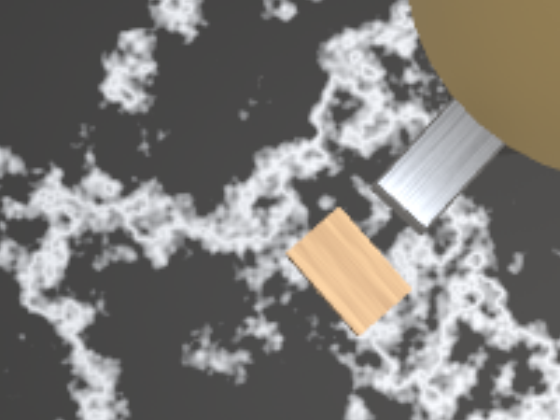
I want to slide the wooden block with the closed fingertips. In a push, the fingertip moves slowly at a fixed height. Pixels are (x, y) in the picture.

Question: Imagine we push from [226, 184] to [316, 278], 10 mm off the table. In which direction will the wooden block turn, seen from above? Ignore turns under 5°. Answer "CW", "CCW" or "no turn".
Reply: CCW
